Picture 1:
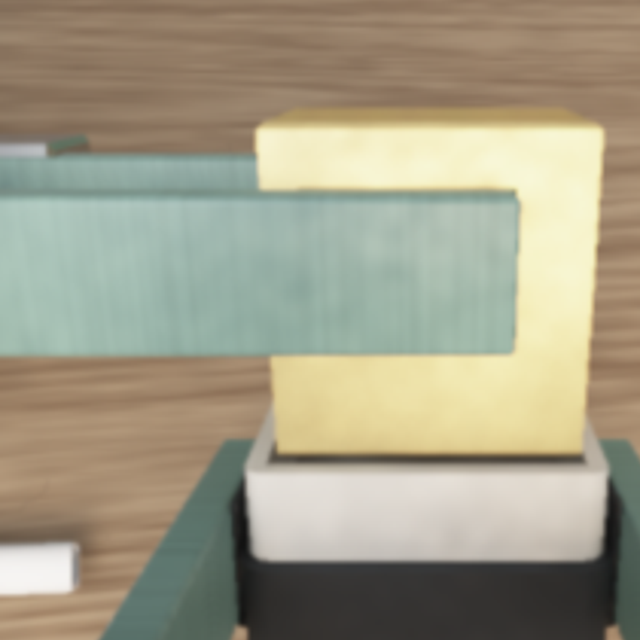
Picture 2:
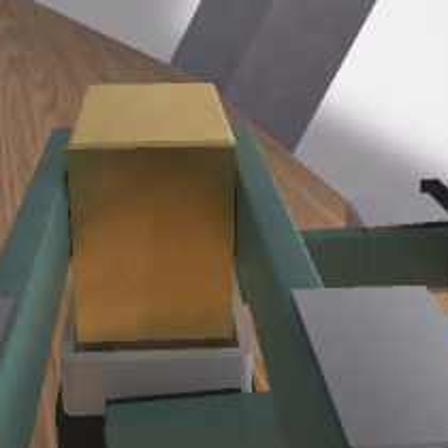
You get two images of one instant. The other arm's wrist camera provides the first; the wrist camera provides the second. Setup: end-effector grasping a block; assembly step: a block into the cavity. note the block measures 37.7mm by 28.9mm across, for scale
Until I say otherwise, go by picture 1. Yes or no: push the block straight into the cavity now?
Yes. It's lined up and straight, so guide it straight in.
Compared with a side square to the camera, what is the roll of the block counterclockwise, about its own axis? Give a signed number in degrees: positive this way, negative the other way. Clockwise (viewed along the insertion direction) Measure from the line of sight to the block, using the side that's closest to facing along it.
0.2
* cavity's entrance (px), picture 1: (426, 418)
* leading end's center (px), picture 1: (429, 415)
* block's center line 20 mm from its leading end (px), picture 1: (429, 274)
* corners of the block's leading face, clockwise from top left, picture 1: (311, 382), (546, 382), (573, 456), (285, 456)
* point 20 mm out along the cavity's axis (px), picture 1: (426, 276)
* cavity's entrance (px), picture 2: (155, 288)
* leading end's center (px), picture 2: (154, 285)
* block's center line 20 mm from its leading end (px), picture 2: (152, 201)
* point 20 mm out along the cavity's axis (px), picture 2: (153, 203)
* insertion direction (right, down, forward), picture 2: [0.01, 0.96, 0.27]
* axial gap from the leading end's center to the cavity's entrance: 0.3 mm
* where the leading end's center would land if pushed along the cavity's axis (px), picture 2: (154, 287)
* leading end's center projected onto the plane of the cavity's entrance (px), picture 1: (429, 417)
